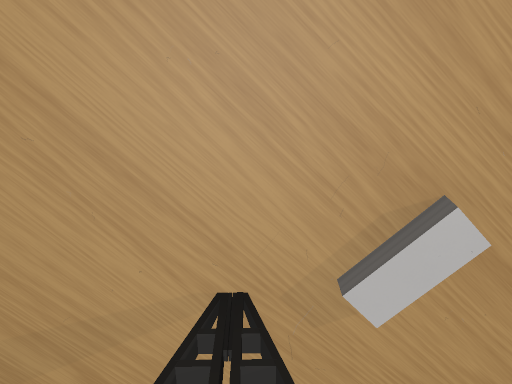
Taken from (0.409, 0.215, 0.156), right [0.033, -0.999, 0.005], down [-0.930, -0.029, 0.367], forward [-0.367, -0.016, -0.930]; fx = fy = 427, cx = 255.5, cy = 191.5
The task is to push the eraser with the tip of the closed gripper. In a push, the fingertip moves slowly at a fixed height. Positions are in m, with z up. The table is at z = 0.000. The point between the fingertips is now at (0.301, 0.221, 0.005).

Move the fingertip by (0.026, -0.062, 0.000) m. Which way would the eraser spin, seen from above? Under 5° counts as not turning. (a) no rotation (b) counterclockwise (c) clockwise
a
